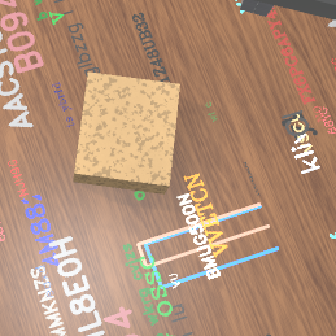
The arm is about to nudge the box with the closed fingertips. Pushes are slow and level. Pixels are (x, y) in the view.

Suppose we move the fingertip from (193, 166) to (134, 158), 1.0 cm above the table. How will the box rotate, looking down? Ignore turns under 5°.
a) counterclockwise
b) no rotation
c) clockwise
c
